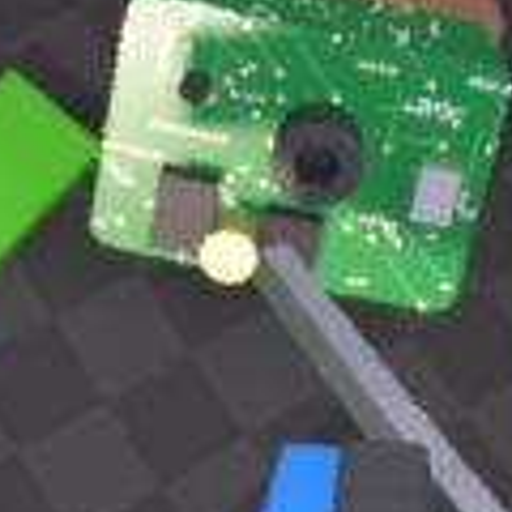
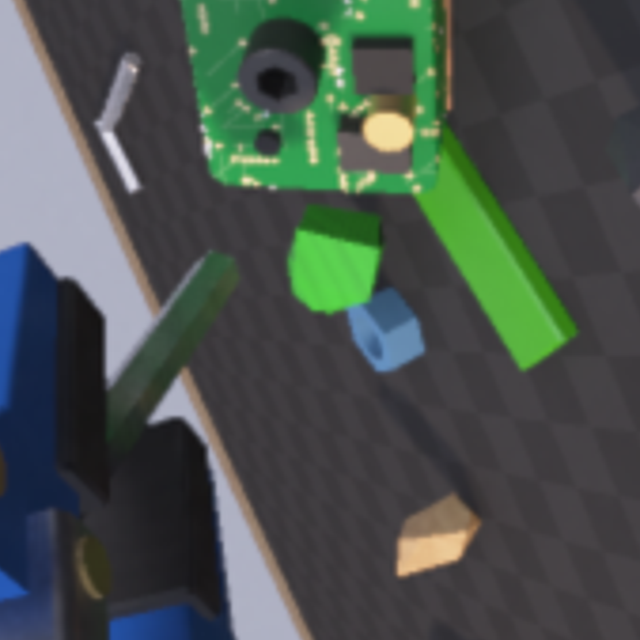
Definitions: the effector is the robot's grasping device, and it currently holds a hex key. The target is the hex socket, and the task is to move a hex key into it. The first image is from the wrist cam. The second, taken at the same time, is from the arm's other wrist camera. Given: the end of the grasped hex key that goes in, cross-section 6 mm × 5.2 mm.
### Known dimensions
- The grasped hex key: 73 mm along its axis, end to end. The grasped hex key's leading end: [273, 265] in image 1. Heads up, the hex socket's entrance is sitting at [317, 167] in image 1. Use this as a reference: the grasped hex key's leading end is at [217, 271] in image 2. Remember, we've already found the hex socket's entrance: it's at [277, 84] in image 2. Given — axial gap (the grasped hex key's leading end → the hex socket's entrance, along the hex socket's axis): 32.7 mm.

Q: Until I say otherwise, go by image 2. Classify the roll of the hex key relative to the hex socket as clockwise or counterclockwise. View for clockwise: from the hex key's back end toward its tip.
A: Counterclockwise

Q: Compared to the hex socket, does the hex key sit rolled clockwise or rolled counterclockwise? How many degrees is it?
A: Counterclockwise, 14.7°
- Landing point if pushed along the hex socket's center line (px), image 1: [286, 148]
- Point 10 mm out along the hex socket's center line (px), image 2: [263, 129]
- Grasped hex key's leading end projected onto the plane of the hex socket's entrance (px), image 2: [268, 107]
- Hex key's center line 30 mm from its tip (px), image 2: [147, 373]
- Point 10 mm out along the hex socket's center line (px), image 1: [315, 199]

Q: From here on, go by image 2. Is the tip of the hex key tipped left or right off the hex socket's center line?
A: Right

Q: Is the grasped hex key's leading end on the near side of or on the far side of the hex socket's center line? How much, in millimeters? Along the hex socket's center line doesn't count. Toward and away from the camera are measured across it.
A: Far side, 4.7 mm

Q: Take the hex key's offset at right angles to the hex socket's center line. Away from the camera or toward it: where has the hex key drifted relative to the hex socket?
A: Away from it

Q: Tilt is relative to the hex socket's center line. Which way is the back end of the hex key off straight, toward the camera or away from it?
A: Toward the camera, by 24.3°.

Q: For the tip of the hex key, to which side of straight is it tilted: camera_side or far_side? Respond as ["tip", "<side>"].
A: ["tip", "far_side"]
